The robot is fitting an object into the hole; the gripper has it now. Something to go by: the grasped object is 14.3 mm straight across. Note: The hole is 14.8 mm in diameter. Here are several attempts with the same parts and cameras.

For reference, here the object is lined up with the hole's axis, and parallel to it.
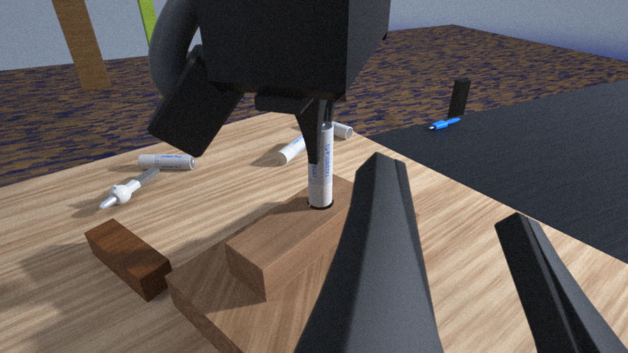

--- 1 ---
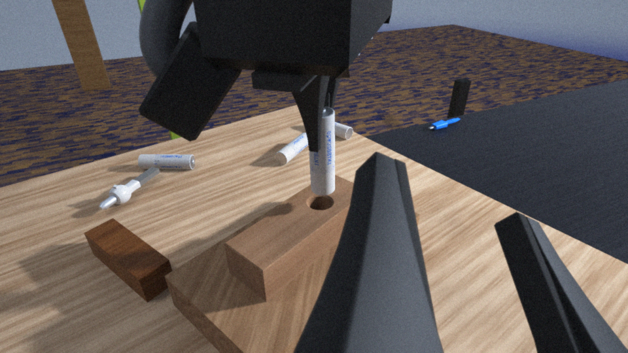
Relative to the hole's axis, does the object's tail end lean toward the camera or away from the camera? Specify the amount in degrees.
3° toward
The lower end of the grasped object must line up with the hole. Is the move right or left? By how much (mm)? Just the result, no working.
1.7 mm left
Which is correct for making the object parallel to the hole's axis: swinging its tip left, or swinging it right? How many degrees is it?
2° left
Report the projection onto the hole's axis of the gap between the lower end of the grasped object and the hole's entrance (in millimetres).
10.5

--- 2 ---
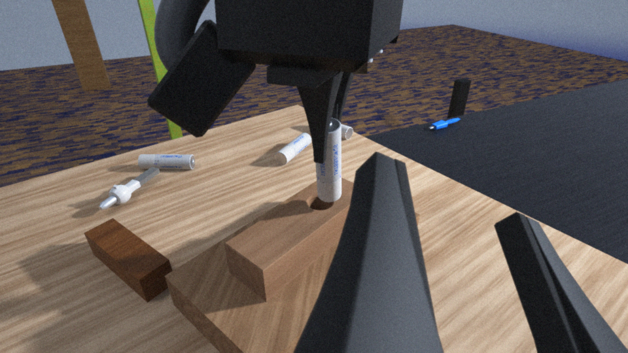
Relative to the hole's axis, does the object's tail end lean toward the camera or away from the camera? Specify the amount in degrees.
11° toward
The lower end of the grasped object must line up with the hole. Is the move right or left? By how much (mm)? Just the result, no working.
5.6 mm left
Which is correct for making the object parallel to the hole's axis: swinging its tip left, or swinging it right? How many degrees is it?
2° left
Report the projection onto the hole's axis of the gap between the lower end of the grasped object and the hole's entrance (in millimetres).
6.9

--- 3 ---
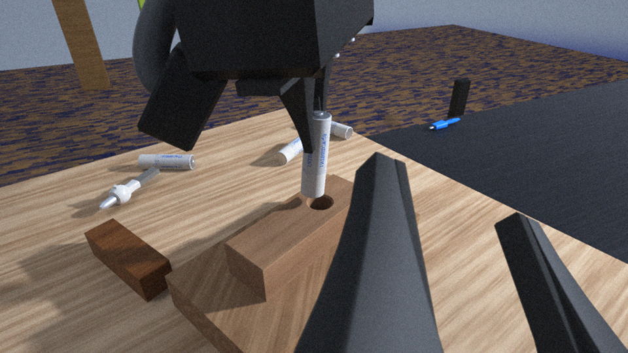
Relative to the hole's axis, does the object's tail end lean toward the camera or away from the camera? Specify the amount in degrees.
1° away
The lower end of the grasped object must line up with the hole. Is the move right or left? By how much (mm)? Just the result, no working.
4.8 mm right
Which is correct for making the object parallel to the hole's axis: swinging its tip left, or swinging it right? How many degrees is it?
4° right
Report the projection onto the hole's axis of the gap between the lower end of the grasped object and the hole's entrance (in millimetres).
6.1

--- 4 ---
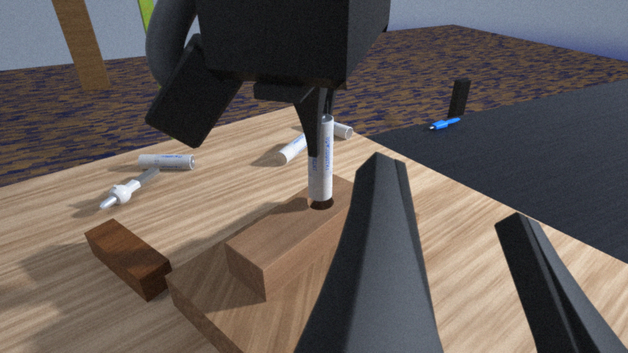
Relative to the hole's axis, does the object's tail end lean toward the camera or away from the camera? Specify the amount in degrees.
0°
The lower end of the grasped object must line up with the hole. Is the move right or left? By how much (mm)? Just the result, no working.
0.0 mm
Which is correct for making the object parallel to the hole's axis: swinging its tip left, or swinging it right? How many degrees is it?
0°
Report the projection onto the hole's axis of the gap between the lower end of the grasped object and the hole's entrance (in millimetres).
5.3

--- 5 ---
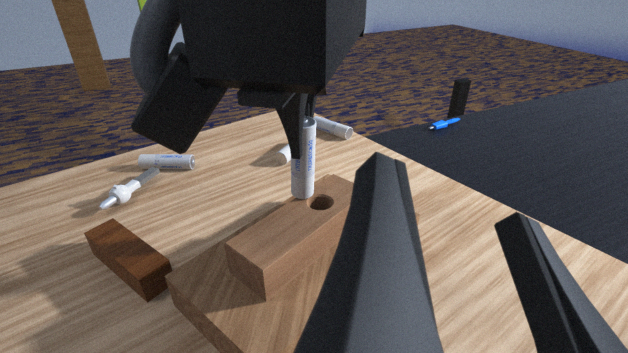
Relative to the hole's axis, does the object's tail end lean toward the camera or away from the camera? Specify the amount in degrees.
4° toward
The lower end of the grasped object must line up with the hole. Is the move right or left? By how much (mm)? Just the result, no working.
10.9 mm right
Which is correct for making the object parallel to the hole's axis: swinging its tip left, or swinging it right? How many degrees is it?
2° right
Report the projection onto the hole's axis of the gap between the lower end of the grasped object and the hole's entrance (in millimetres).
1.4

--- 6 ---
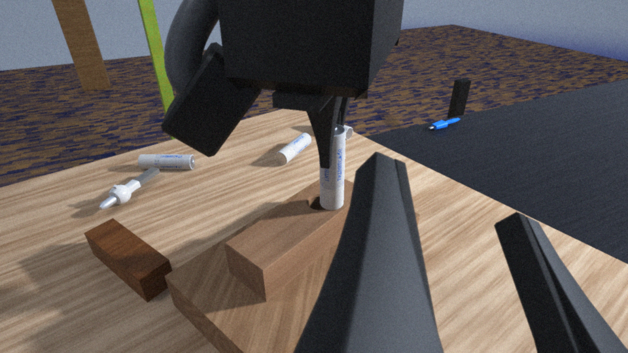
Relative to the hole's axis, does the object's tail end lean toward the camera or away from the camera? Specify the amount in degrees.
3° toward
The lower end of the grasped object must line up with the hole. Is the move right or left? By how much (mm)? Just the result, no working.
7.1 mm left
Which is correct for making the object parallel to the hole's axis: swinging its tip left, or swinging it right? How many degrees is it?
1° left
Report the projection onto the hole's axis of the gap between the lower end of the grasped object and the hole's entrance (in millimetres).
0.5
